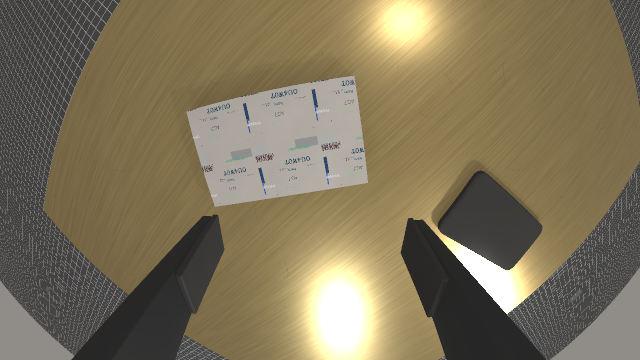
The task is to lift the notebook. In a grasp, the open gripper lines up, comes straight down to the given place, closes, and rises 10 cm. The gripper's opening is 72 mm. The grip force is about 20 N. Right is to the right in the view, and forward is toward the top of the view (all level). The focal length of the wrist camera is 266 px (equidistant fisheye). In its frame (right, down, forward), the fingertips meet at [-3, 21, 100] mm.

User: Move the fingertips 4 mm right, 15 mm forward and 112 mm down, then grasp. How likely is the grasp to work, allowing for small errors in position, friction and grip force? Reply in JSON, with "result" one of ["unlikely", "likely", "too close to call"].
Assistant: {"result": "unlikely"}

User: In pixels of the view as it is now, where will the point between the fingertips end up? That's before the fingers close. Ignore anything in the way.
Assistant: [319, 133]

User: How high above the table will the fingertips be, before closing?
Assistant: 7 mm

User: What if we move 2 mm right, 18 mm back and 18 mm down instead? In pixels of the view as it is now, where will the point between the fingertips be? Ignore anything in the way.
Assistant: [316, 247]

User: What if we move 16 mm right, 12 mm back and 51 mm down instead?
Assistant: [341, 204]
